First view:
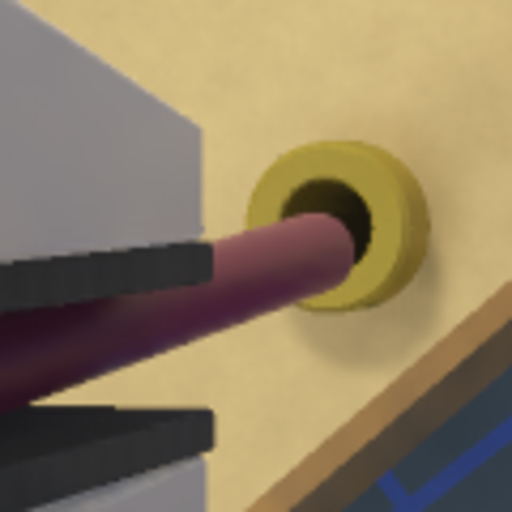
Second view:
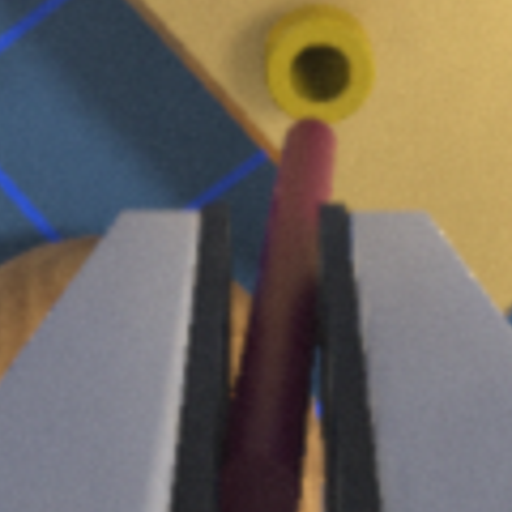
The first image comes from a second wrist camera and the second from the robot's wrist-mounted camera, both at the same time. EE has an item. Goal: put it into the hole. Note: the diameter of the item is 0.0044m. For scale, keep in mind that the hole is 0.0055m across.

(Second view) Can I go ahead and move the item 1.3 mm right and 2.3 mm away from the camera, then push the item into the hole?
Not yet. That move goes the wrong way. Swing the item's rear end 4.5 degrees right and 3.9 degrees away from the camera, pivoting on its tip. Move the item 1.3 mm right and 2.3 mm towards the camera. Then slide it straight in.
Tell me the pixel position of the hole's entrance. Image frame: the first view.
[325, 227]
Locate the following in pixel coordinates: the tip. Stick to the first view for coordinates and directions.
[316, 252]
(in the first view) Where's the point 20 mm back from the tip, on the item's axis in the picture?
[159, 304]
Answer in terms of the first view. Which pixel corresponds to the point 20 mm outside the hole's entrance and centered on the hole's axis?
[203, 239]
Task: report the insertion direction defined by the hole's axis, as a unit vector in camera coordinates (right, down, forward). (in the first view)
[0.31, -0.02, 0.95]
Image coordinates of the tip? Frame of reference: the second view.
[310, 142]
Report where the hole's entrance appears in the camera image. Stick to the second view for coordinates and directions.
[319, 74]
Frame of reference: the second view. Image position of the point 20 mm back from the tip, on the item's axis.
[294, 248]
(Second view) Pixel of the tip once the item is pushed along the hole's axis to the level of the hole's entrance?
[307, 99]
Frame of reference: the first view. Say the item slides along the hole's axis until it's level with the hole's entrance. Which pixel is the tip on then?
[365, 246]
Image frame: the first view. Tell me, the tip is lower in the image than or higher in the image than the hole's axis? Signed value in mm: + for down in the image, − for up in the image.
1.3
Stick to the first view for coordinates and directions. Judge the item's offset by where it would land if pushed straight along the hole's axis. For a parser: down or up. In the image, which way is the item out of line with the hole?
down
